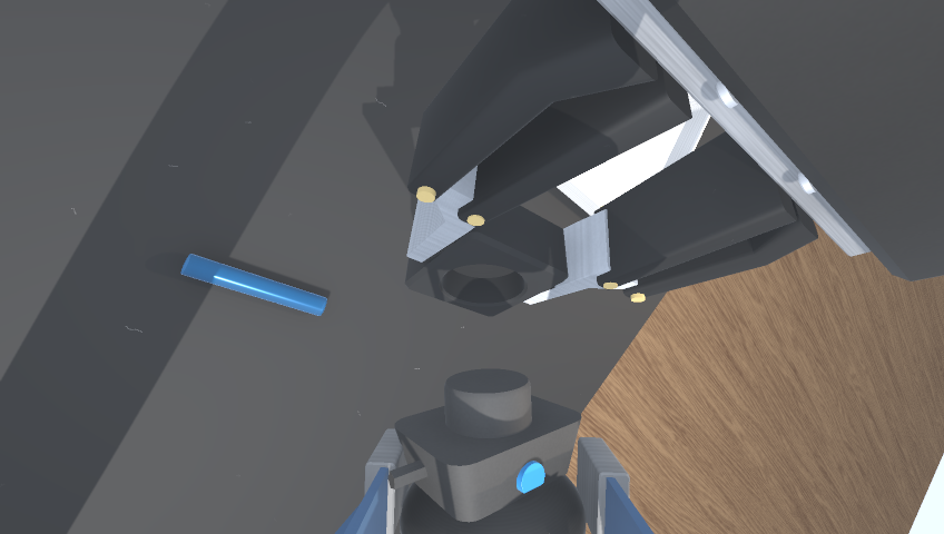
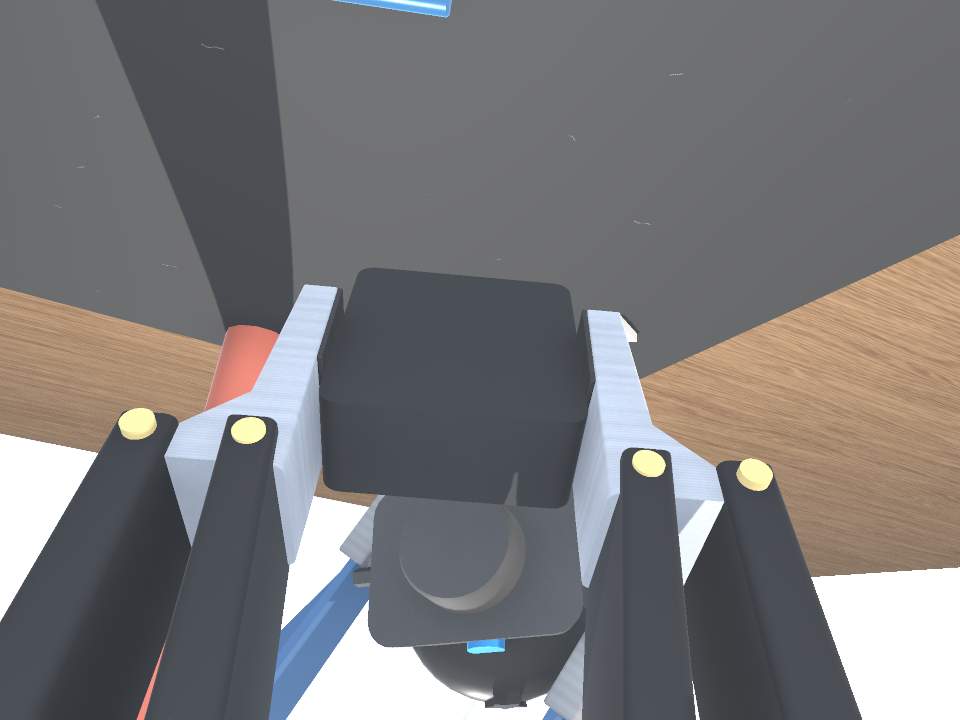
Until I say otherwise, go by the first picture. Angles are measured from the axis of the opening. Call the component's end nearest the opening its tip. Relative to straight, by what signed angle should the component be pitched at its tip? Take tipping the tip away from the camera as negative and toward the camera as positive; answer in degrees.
-32°

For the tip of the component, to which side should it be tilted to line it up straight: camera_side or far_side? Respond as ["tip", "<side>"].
["tip", "far_side"]

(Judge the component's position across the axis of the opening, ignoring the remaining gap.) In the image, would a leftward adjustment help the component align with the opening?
Yes

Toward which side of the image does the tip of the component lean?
Left

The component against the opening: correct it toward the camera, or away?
away

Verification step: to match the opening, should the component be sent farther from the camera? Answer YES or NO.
YES

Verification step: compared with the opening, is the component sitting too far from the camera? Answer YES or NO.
NO
